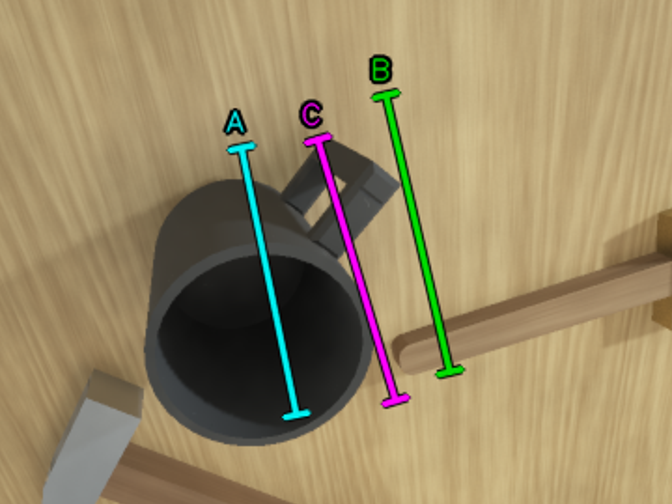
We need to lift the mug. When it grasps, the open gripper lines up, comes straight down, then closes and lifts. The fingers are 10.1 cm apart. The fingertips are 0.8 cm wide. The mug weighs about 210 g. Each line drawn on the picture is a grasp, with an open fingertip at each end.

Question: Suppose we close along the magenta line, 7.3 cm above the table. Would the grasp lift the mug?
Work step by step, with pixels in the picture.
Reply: Open fingertips: [317, 139] and [395, 400]
Way in: clear.
The fingers overlap it by 2.1 cm from their tips.
Width at the pads: 4.3 cm
Once gripped, the pads press on it head-on.
Weight: about 210 g
Center of mass: [251, 280], 3.3 cm horizontally from the middle of where it's gripped
The pads can hold that.
Answer: Yes
